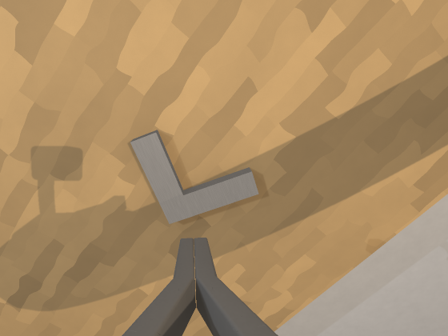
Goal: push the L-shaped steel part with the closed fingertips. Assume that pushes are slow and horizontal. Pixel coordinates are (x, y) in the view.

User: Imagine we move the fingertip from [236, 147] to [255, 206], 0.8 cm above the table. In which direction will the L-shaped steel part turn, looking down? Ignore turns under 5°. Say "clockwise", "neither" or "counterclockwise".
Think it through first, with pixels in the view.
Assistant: In the view, it goes mostly down.
The center of mass is at [188, 184].
The push's line passes right of the center of mass.
Pushing down, right of the center of mass, turns it clockwise.
Answer: clockwise
